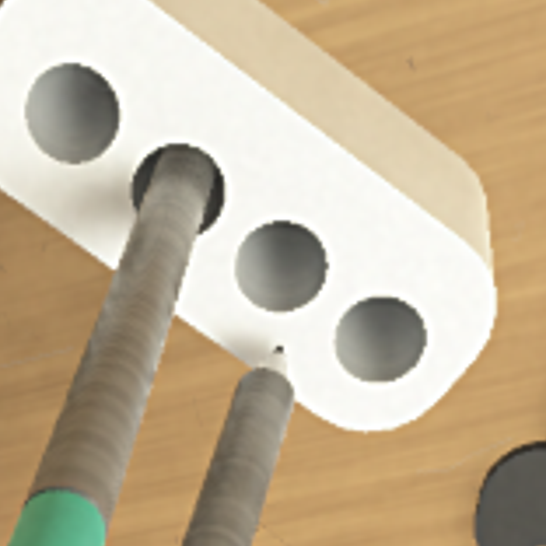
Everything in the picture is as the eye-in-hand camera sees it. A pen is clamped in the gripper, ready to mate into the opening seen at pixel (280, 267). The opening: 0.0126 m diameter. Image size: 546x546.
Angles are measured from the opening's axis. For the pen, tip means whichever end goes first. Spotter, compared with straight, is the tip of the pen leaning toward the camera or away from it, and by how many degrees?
Toward the camera, 7°
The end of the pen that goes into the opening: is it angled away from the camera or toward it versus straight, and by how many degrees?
Toward the camera, 7°
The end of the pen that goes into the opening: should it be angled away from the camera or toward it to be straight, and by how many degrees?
Away from the camera, 7°
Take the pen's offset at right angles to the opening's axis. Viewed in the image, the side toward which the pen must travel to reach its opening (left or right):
Left
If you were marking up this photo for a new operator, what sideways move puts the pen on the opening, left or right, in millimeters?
Left, 1.8 mm
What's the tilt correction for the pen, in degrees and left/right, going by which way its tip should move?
4° left
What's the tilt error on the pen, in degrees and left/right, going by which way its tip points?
4° right
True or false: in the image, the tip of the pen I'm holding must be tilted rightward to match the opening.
False
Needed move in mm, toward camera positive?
10.3 mm
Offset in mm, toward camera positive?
-10.3 mm
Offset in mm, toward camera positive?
-10.3 mm
